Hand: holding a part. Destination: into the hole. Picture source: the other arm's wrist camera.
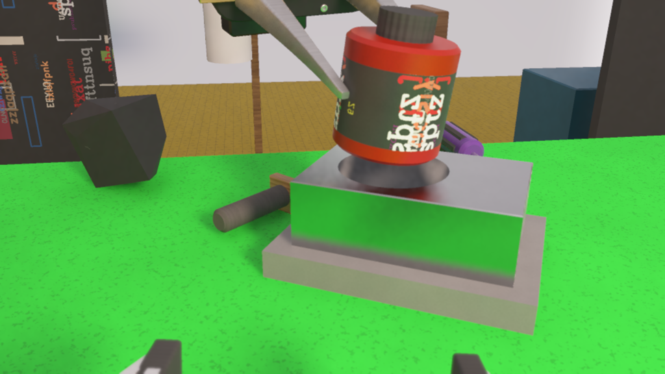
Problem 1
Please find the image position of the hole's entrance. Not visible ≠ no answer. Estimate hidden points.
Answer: (393, 167)
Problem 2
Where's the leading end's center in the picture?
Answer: (384, 146)
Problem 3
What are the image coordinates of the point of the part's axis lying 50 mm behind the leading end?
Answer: (402, 47)
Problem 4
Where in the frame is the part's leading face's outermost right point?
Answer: (433, 153)
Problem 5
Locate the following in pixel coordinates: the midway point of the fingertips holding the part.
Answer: (400, 87)
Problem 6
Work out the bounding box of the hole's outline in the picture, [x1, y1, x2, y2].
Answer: [337, 150, 449, 188]
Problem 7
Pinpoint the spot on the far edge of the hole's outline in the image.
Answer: (393, 150)
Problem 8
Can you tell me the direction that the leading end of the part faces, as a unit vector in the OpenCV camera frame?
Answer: [-0.13, 0.90, 0.42]
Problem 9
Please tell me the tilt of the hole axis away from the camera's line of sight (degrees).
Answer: 70.1 degrees
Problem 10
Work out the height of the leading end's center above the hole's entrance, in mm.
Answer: 10.7 mm
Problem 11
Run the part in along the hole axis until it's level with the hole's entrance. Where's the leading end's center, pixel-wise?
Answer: (383, 165)
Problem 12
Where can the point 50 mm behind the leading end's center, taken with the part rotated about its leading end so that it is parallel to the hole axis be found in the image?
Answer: (389, 45)
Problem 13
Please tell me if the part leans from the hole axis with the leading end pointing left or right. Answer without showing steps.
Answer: Left
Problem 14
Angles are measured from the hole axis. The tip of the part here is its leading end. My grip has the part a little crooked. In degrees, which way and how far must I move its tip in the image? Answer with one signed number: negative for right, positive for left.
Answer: -7.2°
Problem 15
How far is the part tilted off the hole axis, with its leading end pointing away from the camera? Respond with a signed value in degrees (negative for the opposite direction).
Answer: 2.0
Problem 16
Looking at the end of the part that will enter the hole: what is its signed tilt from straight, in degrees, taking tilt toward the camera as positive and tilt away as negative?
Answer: -2.0°
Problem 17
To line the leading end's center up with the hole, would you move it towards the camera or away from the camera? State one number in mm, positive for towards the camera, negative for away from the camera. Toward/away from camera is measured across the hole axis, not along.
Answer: 1.9
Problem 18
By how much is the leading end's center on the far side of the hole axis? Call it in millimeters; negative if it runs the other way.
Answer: 1.9
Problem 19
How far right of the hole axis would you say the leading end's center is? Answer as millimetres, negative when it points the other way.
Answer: -4.8
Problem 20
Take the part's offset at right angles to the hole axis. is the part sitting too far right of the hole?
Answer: no
